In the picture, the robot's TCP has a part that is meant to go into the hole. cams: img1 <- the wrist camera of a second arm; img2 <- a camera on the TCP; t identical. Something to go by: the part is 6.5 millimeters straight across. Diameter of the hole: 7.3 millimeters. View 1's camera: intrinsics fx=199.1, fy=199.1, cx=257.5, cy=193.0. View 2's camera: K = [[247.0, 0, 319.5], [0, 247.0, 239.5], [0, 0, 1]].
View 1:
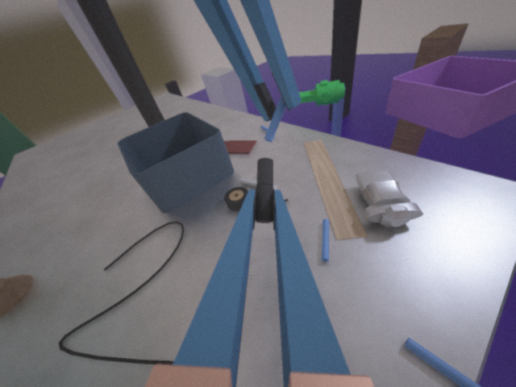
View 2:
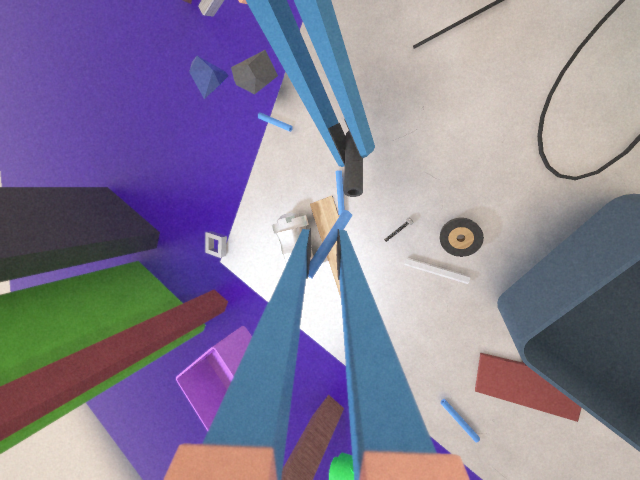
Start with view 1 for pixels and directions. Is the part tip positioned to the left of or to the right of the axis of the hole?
right
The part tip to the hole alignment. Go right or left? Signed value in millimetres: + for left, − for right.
+2
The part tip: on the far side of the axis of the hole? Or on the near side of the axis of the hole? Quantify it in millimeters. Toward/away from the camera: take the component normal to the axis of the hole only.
3 mm to the near side
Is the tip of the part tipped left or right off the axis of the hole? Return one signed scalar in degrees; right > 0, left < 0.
-21
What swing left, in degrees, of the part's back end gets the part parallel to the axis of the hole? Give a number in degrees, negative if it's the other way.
+21
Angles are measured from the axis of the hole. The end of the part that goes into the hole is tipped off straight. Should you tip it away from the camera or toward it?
toward
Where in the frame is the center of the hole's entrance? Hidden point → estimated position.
[265, 161]
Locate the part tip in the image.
[267, 140]
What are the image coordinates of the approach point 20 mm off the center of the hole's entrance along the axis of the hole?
[265, 137]
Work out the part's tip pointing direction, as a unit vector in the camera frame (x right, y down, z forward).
[-0.37, 0.92, 0.07]
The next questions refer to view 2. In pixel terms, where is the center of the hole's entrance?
[353, 192]
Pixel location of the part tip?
[347, 213]
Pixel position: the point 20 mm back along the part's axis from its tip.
[330, 239]
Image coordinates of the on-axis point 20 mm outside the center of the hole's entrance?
[352, 221]
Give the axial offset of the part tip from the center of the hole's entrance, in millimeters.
16
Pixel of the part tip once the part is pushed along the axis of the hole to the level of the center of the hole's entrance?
[348, 190]
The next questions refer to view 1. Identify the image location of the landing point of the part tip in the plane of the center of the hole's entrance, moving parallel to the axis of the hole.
[267, 159]
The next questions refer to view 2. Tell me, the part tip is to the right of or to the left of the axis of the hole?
left
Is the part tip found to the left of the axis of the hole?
yes
